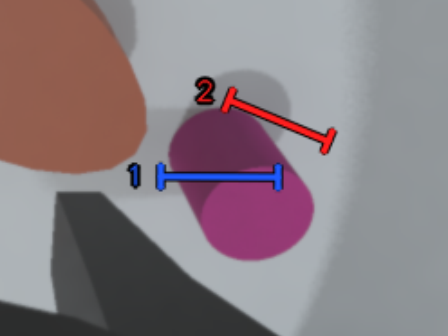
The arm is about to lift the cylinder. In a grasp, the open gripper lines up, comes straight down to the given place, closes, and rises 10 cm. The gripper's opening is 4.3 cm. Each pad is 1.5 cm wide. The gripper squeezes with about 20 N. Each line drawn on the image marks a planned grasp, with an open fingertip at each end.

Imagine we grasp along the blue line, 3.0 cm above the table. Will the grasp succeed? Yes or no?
No
